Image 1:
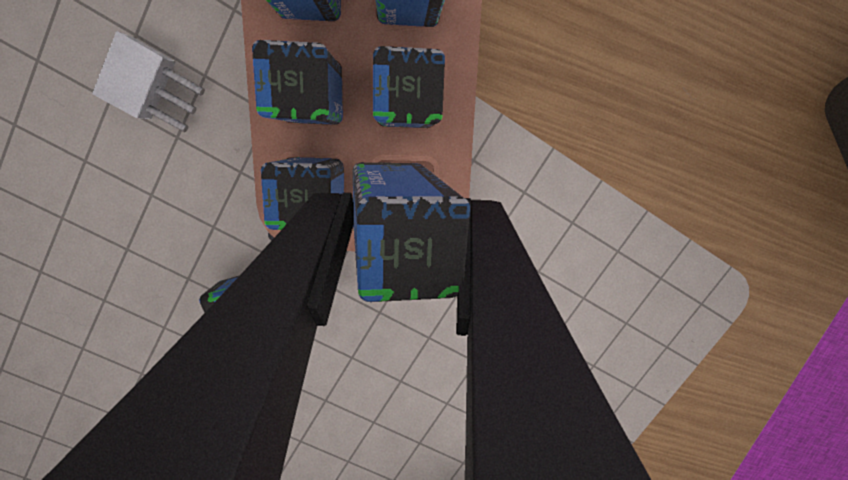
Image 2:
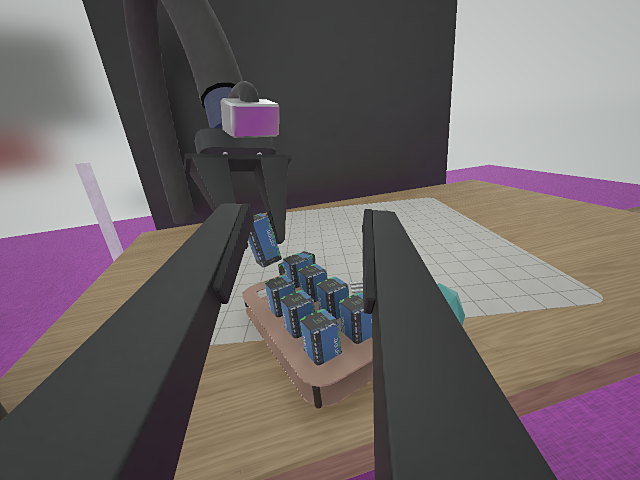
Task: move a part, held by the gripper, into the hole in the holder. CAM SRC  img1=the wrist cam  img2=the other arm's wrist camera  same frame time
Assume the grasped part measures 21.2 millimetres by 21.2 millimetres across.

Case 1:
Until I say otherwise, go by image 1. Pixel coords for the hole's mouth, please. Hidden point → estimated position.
[404, 189]
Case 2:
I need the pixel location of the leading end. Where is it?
[389, 198]
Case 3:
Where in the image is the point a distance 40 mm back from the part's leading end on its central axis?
[409, 243]
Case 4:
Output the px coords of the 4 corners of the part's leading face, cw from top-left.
[354, 163], [423, 165], [420, 229], [355, 230]
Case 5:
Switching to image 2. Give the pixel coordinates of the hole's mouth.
[269, 291]
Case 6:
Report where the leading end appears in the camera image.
[269, 260]
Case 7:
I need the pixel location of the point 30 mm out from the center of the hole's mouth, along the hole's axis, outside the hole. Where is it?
[264, 265]
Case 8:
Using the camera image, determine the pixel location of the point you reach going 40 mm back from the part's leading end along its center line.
[256, 223]
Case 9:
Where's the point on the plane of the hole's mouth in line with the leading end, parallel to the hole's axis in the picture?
[274, 290]
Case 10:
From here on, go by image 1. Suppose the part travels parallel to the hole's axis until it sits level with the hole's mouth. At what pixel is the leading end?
[391, 185]
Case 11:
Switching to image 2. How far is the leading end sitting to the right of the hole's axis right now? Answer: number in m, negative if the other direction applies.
0.006
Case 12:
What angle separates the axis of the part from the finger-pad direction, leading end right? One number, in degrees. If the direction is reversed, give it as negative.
15
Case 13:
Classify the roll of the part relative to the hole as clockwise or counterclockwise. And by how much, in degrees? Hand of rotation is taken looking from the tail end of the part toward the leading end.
0 deg
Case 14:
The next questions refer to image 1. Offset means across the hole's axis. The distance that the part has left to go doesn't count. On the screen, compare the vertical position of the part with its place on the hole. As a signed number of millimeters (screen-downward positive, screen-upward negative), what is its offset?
-2 mm
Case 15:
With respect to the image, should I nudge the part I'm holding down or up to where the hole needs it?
down
